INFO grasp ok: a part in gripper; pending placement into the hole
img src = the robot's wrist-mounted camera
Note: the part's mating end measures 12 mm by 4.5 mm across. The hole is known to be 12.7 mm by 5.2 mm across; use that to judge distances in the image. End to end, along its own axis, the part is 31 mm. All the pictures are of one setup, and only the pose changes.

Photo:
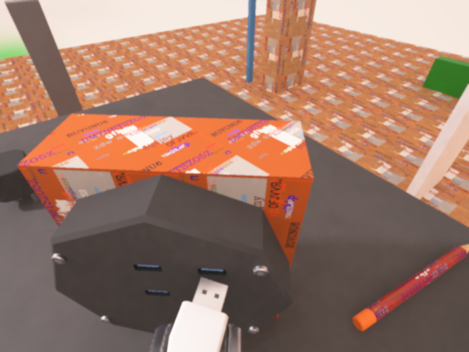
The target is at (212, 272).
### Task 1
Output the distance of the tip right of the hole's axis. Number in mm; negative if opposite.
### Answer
+1.6

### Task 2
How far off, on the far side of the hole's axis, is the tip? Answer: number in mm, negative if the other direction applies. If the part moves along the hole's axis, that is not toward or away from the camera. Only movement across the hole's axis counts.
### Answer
-0.2

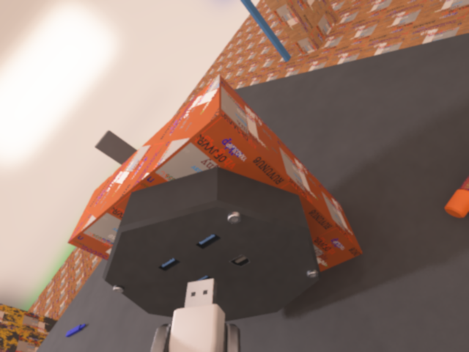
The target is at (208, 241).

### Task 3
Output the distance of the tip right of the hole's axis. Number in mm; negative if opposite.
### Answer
-1.7

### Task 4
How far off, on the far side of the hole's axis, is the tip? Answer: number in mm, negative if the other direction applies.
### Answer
+2.0

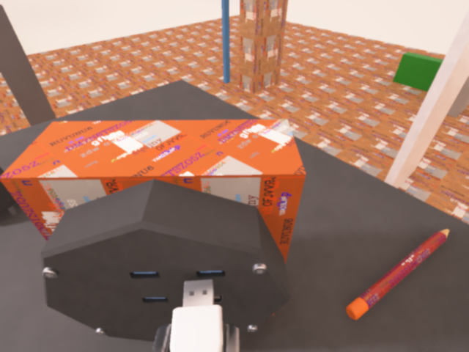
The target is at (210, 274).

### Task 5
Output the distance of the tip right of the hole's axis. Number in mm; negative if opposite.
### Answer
-4.8

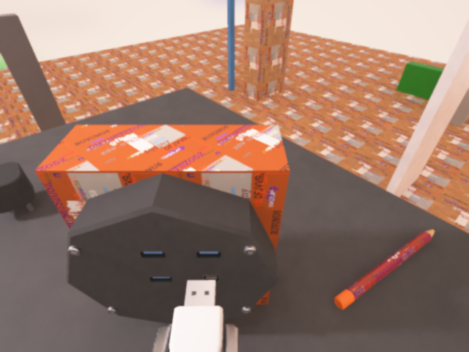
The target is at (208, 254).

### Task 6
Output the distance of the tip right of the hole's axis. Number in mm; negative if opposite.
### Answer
-2.1

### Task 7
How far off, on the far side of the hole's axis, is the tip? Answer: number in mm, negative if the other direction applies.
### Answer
-11.6

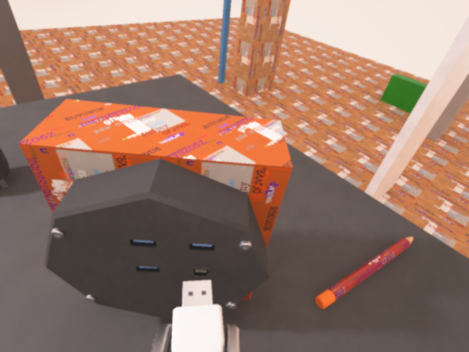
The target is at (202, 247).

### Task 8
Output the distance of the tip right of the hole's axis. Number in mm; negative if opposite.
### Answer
-0.6

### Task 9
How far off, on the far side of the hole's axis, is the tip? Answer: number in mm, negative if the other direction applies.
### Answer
-4.4
